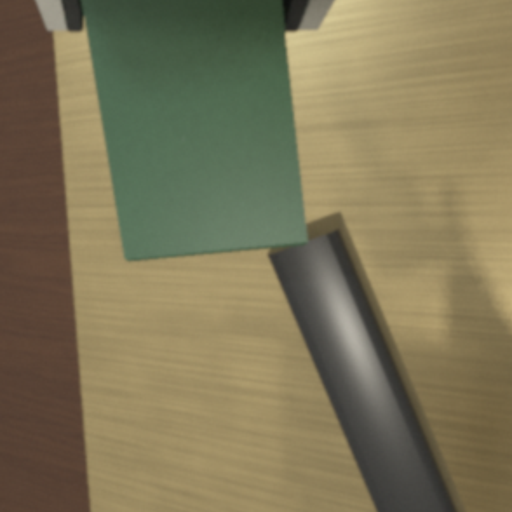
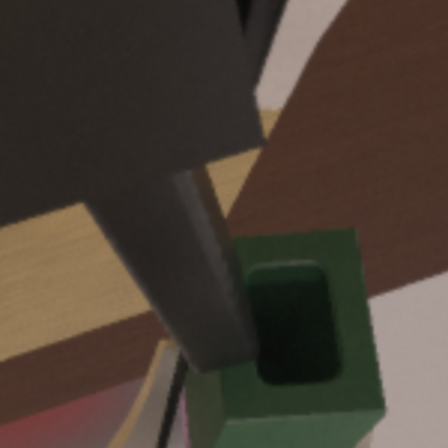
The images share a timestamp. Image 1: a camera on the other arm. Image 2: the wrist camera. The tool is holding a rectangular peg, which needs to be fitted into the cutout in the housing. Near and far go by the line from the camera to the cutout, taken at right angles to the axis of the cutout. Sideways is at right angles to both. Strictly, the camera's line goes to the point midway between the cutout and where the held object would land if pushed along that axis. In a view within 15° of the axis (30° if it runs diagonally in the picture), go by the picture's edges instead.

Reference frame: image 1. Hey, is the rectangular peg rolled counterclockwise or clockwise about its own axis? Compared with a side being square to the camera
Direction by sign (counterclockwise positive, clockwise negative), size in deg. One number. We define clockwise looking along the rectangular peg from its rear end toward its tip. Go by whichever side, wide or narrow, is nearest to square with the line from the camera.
8
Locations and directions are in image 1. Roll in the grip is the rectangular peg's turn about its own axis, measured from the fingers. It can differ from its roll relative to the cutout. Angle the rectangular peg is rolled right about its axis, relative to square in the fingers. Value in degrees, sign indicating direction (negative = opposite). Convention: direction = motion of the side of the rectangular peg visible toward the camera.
-6
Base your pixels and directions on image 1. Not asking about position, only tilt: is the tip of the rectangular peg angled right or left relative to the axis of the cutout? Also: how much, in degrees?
16° left
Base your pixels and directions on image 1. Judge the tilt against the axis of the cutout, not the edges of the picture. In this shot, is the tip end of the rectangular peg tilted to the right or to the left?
It's tilted to the left.
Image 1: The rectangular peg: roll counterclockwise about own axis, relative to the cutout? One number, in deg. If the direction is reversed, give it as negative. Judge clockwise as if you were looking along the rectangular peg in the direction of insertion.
5
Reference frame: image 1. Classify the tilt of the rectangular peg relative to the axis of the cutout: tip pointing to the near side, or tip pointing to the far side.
Far side
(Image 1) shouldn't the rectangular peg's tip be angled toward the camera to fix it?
yes
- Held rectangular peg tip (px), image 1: (305, 231)
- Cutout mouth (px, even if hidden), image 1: (225, 229)
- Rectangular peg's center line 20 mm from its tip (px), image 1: (366, 375)
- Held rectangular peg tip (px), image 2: (215, 313)
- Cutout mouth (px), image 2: (292, 322)
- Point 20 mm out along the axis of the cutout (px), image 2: (330, 248)
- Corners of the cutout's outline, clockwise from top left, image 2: (244, 267), (325, 261), (343, 378), (259, 385)
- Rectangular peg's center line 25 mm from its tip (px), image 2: (179, 239)
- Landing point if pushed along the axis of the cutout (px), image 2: (213, 318)
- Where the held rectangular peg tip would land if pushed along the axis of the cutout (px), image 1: (304, 219)
